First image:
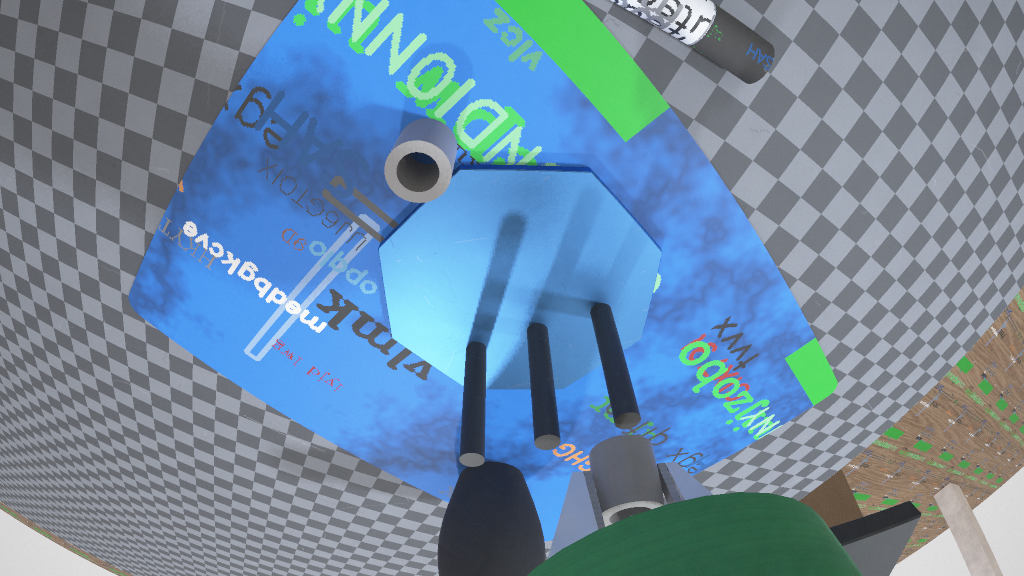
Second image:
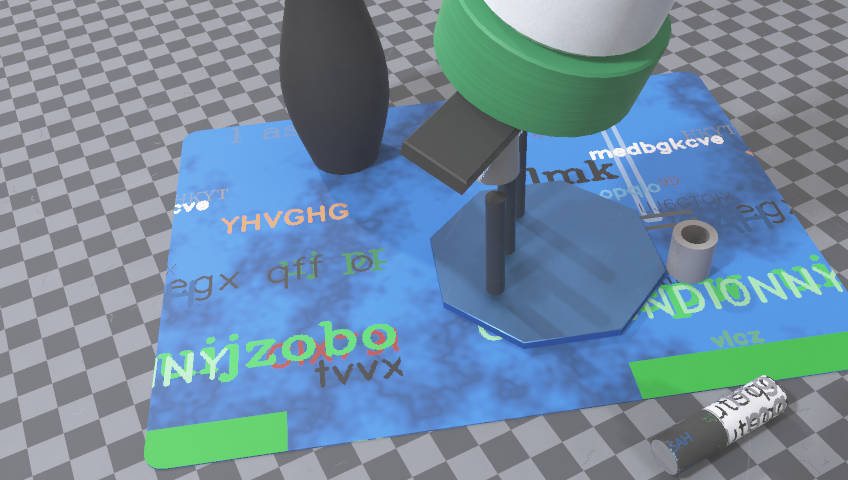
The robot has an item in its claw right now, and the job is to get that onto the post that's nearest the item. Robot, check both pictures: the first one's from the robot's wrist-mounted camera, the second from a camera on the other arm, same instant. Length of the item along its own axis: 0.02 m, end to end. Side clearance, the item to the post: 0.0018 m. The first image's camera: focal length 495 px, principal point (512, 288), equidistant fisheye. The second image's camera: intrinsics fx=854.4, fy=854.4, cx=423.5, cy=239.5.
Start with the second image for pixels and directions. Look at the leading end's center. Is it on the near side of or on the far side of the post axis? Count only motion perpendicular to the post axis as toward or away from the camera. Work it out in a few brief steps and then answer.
The second image: leading end at (495, 171), post at (495, 197)
The first image: leading end at (620, 451), post at (627, 421)
Let g be the gap along the axis, d the offset away from the second image's camera, and s the offset to the right in the second image
s ≈ -0.1 mm
In the second image it looks 9.5 mm out along the axis: 0.76 g + 0.65 d = 9.5
In the first image it looks -3.8 mm across the axis (right is positive): -0.97 d - 0.25 s = -3.8
Solving: g = 9.1 mm, d = 3.9 mm
Answer: Far side
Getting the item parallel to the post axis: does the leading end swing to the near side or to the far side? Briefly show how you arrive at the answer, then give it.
Leading end at (495, 171)
10 mm back along its center line: (494, 149)
If it were straight, that would be at (495, 149)
The difference has a component of 0.6 px to the far side
At about 1.67 px/mm, that's 0.6 / 1.67 = 0.4 mm
Its rear end leans asin(0.4 / 10) = 2° that way, so its leading end points to the near side
Answer: Far side
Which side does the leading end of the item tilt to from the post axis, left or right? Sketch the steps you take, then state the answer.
Leading end at (495, 171)
10 mm back along its center line: (494, 149)
If it were straight, that would be at (495, 149)
The difference has a component of 1.0 px left
At about 2.76 px/mm, that's 1.0 / 2.76 = 0.4 mm
Its rear end leans asin(0.4 / 10) = 2° that way, so its leading end points right
Answer: Right
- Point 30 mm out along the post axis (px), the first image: (648, 512)
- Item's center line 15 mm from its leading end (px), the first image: (628, 499)
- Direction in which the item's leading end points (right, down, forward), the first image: [-0.01, -0.63, 0.77]
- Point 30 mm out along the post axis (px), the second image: (495, 131)
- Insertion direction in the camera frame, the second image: [0.06, 0.73, 0.68]
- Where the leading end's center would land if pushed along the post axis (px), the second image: (495, 190)
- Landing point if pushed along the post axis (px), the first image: (615, 426)
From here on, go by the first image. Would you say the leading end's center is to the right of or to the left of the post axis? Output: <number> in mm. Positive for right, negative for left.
-3.8
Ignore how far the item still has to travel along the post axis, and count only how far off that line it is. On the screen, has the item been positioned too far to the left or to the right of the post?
It has been positioned too far to the left.
